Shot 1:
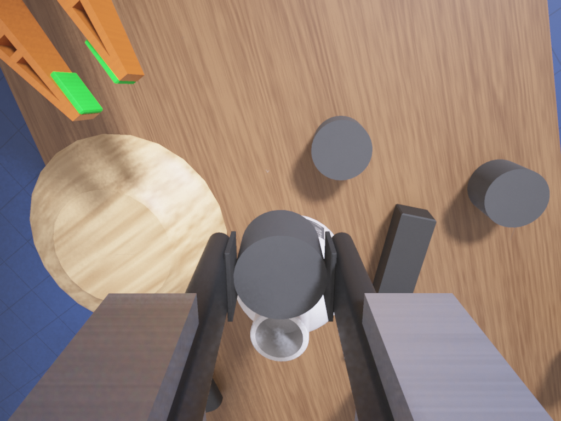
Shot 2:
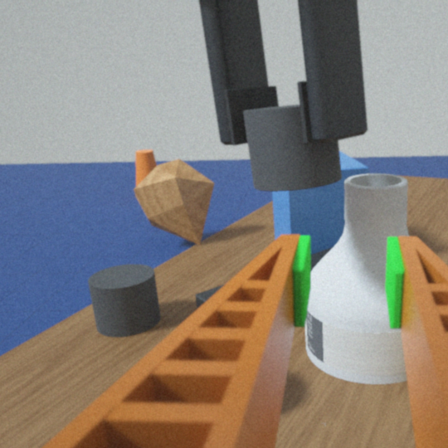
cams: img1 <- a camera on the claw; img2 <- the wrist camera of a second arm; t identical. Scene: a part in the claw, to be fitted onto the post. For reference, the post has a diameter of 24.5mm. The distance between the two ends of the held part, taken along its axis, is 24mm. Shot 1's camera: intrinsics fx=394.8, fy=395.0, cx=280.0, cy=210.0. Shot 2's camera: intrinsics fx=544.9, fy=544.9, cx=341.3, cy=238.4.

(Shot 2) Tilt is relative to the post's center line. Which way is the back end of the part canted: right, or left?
It's canted left.

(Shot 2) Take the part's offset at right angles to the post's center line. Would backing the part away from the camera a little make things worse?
No

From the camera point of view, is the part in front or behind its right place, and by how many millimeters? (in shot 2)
In front, 35 mm

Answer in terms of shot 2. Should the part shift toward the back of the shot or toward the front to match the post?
Toward the back

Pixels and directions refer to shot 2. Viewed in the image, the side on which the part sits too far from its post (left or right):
Left

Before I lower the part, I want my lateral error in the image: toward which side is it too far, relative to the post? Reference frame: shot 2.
The left.

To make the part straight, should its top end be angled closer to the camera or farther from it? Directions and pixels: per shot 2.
It should be angled closer to the camera.

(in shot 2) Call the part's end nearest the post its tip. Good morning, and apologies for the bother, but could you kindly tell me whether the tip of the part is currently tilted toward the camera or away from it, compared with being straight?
Toward

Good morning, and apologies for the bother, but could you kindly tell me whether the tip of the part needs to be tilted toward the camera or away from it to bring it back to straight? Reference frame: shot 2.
Away
